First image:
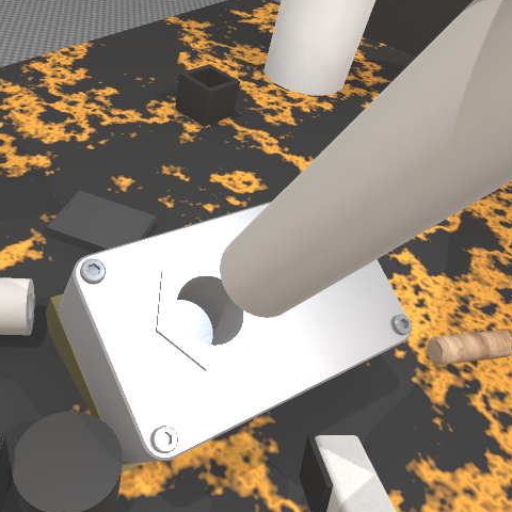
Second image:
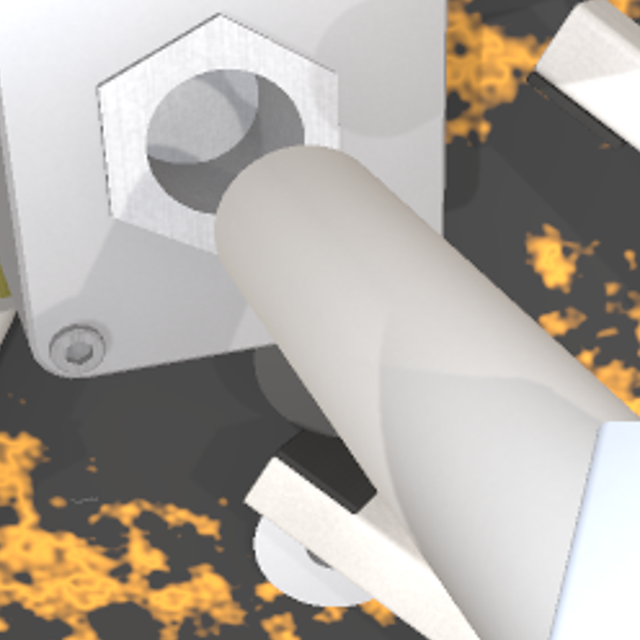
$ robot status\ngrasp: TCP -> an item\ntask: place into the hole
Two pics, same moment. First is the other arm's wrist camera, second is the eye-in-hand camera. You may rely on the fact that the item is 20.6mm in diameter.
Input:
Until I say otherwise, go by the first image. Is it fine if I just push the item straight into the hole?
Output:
Not yet. Move the item 1 mm up in the image. Then guide it straight in.
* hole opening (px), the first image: [210, 309]
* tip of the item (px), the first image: [260, 275]
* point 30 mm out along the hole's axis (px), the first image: [261, 271]
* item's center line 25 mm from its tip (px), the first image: [324, 226]
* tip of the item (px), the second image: [303, 226]
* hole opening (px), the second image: [228, 143]
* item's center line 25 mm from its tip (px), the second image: [375, 308]
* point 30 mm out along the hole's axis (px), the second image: [296, 219]
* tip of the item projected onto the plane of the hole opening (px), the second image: [234, 149]
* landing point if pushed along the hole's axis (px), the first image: [209, 313]

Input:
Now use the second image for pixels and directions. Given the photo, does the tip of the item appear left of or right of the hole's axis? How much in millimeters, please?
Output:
1 mm right

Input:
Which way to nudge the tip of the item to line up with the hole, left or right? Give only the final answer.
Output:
left

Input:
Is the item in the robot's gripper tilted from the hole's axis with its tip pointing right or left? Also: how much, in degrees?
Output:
1° right

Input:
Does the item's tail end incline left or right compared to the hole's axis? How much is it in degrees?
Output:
1° left
